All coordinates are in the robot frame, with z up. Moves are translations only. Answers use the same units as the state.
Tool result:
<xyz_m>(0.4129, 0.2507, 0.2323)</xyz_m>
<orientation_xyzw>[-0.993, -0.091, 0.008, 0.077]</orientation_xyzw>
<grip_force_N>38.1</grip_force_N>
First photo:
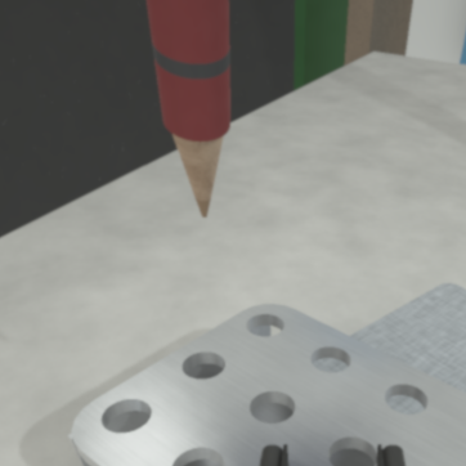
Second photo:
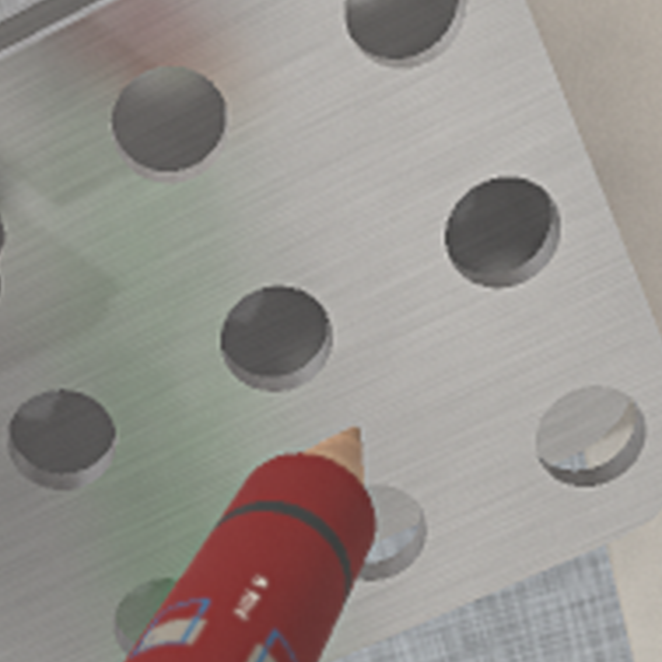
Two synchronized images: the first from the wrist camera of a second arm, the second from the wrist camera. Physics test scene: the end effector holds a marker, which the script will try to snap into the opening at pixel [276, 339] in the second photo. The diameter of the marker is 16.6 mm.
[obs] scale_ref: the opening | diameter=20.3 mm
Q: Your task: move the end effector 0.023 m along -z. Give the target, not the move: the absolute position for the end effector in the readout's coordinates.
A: (0.4129, 0.2507, 0.2093)
